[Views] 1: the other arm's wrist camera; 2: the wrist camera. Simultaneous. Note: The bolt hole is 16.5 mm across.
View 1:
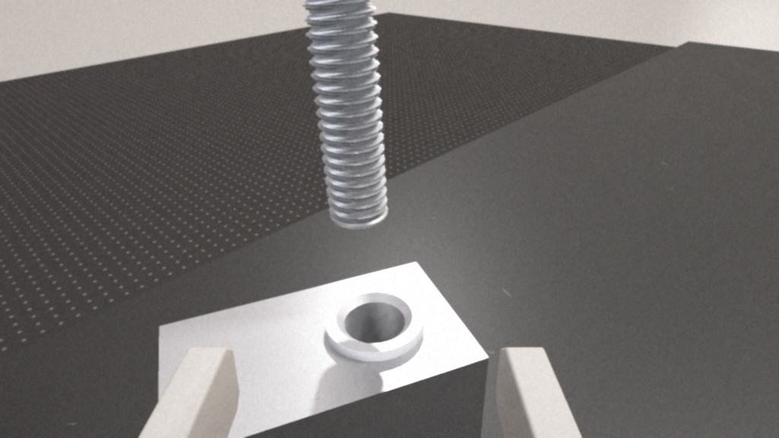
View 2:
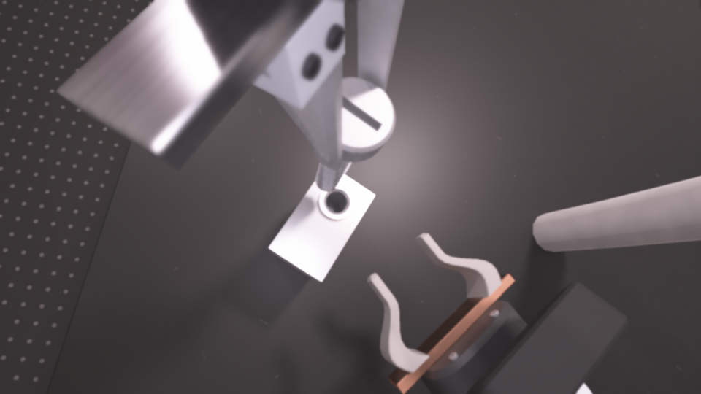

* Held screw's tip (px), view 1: (359, 215)
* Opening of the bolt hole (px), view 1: (374, 316)
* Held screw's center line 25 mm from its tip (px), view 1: (350, 125)
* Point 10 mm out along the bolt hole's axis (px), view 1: (372, 286)
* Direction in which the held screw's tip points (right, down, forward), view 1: [0.05, 0.86, 0.51]
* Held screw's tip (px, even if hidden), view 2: (326, 181)
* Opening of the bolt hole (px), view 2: (337, 201)
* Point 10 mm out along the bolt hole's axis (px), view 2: (339, 198)
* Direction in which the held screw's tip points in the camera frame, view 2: [-0.18, 0.20, 0.96]
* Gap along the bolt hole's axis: 23.4 mm
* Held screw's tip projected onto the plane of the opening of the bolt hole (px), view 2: (322, 189)
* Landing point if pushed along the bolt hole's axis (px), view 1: (363, 284)
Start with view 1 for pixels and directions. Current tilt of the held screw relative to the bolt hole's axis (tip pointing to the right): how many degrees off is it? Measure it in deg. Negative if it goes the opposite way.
2
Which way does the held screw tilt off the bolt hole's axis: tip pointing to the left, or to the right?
Right
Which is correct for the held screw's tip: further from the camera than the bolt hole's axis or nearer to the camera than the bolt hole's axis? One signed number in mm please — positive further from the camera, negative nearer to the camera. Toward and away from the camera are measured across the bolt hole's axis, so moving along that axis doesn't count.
14.0
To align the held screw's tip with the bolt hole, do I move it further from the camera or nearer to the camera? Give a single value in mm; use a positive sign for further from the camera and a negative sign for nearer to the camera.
-14.0
